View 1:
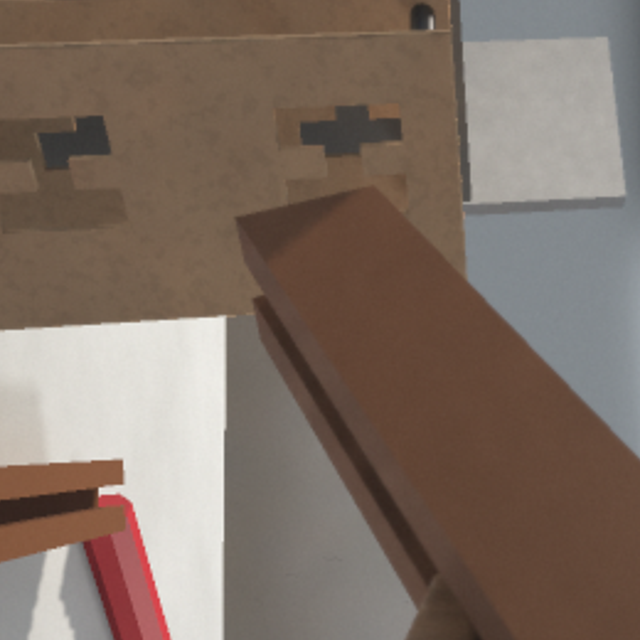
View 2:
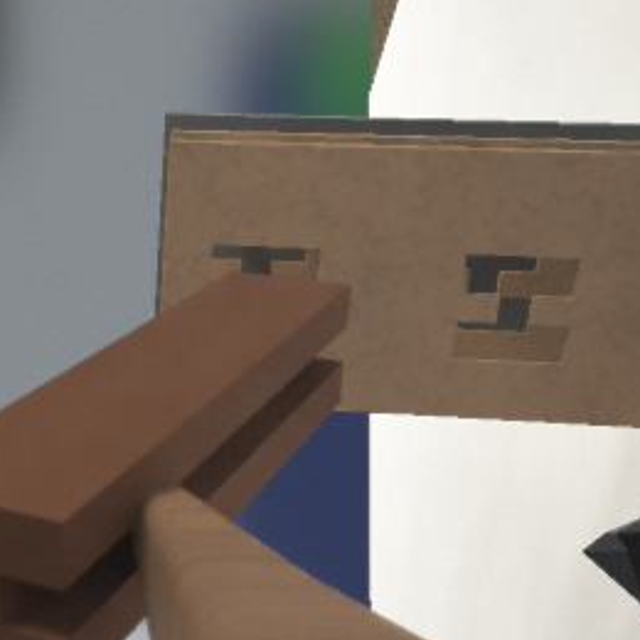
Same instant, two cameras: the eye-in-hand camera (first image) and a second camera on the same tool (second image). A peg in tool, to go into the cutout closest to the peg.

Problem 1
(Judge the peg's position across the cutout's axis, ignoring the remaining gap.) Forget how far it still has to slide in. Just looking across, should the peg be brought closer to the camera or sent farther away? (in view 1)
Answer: closer

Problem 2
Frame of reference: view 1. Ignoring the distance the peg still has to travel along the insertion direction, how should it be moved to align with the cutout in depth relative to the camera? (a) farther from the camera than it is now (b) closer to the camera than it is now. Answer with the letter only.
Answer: b

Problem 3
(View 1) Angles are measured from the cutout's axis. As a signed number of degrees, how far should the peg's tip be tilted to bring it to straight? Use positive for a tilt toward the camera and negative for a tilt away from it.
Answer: +9°

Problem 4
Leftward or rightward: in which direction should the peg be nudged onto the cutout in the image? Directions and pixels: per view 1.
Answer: Rightward

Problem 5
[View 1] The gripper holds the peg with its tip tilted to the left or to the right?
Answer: The tip is tilted to the left.

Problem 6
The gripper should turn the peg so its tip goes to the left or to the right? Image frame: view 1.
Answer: So the tip goes to the right.
